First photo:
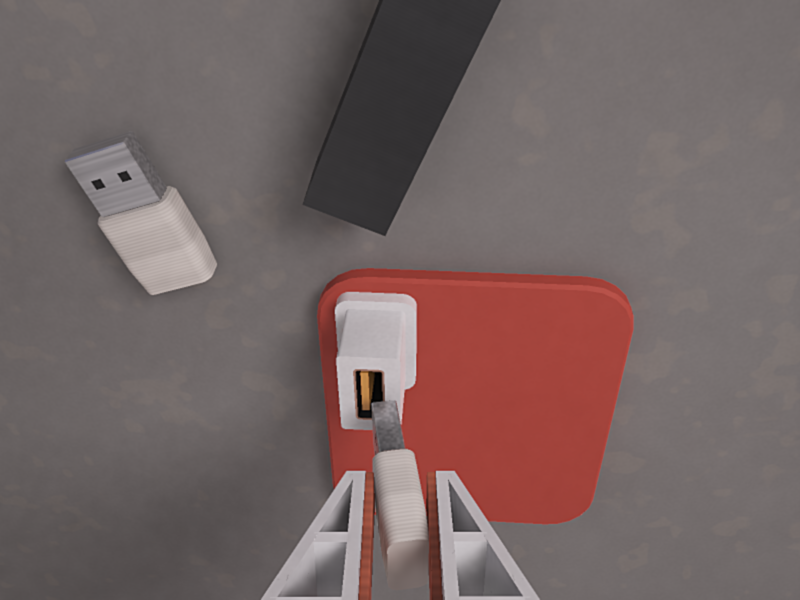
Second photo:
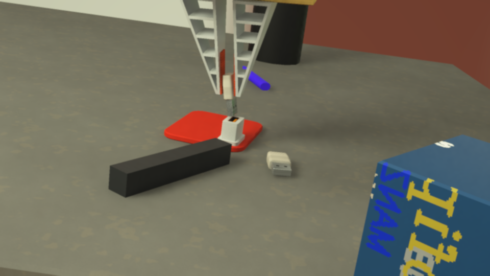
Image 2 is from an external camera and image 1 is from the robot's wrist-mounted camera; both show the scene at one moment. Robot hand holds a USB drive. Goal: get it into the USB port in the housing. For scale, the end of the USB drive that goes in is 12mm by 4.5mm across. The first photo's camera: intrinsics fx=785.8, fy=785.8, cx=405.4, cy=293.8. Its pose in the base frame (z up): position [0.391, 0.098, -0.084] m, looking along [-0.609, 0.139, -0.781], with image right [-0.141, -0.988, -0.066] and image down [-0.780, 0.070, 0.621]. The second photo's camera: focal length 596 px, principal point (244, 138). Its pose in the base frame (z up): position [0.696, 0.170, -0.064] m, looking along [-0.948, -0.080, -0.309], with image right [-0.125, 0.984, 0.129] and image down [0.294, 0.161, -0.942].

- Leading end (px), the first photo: (384, 422)
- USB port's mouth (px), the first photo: (369, 395)
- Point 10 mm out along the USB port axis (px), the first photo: (363, 437)
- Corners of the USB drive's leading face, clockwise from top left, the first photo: (371, 401), (396, 399), (396, 442), (373, 444)
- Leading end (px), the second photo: (232, 114)
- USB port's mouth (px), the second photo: (233, 119)
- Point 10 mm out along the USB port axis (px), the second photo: (235, 105)
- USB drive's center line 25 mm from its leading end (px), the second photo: (229, 80)
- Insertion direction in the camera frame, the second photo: [-0.13, 0.94, 0.31]
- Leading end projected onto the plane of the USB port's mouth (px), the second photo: (232, 116)
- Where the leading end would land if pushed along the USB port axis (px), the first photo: (385, 415)

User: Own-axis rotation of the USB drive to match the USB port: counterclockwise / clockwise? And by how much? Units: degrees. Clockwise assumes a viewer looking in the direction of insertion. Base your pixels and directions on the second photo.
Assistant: 0°

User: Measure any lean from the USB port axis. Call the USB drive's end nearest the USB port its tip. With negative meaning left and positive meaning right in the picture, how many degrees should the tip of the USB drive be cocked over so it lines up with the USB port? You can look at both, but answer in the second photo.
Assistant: -12°

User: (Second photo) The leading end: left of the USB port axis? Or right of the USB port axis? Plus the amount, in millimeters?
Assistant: Left, 1.4 mm

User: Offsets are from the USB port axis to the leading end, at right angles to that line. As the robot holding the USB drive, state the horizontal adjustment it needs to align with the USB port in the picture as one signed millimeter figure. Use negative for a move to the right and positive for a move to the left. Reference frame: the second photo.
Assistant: -1.4 mm

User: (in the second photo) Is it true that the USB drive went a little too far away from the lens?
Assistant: Yes

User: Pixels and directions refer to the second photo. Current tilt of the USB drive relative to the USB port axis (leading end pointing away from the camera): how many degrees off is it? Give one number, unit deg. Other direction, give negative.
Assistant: -5

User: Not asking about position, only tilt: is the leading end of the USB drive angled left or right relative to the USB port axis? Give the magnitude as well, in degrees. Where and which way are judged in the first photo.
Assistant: Left, 12°

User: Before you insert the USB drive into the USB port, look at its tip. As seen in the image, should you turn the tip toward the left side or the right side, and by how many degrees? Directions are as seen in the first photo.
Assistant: The right side, 12 degrees
